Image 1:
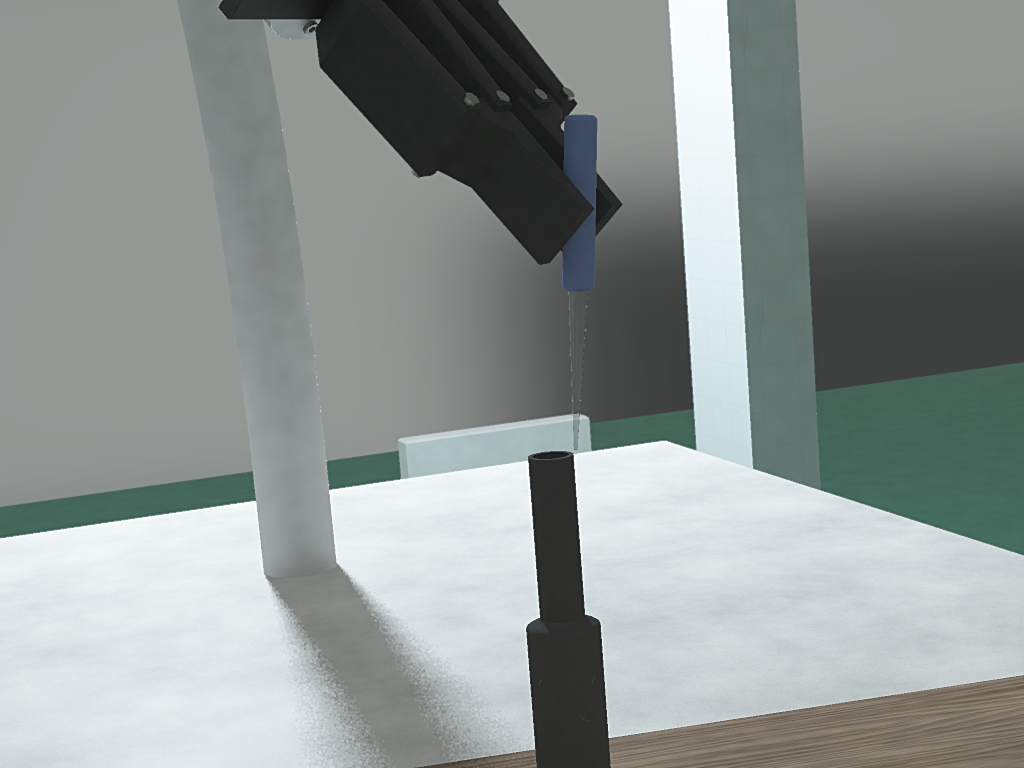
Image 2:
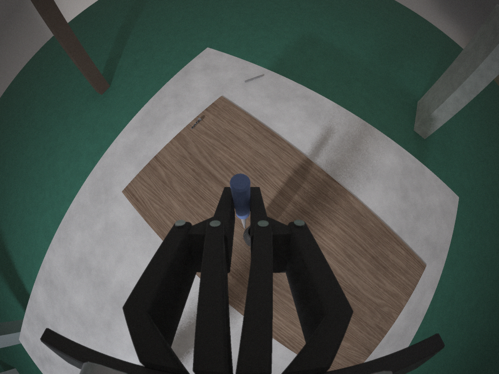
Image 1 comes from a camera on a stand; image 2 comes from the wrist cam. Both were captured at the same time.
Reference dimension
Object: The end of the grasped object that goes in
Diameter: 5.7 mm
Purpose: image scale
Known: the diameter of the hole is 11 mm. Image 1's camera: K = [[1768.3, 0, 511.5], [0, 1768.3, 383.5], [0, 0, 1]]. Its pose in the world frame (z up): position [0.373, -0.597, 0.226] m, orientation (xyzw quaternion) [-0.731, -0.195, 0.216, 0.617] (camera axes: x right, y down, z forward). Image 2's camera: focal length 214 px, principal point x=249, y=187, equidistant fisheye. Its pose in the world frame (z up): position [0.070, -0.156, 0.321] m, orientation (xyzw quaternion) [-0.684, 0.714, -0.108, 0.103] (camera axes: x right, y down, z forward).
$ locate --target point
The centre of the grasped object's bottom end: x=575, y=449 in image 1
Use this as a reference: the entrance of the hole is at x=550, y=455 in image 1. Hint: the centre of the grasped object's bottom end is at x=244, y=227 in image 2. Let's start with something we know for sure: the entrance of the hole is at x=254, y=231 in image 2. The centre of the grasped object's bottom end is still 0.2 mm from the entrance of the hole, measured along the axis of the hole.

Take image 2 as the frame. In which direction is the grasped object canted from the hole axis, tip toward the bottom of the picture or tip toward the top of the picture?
down

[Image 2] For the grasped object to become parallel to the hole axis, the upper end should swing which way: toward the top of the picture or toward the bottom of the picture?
down

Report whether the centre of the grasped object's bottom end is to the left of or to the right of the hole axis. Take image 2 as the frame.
left

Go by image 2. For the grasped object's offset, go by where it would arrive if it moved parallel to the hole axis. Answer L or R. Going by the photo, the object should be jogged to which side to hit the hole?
R

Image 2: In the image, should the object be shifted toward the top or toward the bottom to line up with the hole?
Toward the bottom

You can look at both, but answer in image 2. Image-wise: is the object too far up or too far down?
Too far up

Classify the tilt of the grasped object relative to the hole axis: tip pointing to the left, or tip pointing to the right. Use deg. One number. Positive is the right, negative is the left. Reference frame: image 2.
0
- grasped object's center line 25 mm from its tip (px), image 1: x=576, y=368
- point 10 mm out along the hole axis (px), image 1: x=548, y=422
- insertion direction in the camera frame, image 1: [0.08, 0.99, 0.15]
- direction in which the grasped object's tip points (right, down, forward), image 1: [-0.01, 0.98, 0.21]
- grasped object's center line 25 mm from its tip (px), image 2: x=243, y=221
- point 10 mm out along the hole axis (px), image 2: x=254, y=230
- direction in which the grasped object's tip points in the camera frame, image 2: [0.00, 0.39, 0.92]
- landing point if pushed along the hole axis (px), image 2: x=244, y=227
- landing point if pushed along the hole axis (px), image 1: x=575, y=450
